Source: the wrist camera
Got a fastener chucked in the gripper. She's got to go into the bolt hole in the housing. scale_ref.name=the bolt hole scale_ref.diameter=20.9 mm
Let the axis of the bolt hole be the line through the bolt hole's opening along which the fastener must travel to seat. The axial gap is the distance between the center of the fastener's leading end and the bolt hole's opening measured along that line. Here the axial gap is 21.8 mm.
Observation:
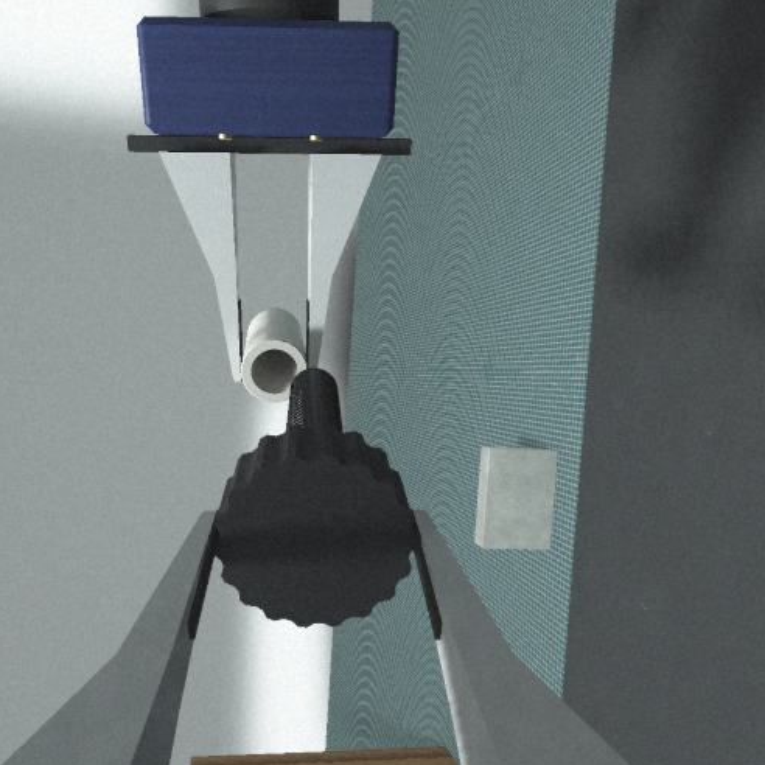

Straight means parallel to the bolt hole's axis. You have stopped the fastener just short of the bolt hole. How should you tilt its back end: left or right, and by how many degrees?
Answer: Right, 3°

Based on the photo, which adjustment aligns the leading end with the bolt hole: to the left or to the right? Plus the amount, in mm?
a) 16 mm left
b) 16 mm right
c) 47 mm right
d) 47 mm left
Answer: a

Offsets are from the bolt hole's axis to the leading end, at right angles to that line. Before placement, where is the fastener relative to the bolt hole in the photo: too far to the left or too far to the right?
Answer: It's too far to the right.
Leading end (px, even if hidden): [313, 389]
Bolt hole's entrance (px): [274, 371]
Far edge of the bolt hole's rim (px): [276, 393]
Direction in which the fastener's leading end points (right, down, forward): [0.00, -0.35, 0.94]
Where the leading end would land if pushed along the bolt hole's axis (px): [311, 373]
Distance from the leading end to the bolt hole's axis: 16 mm
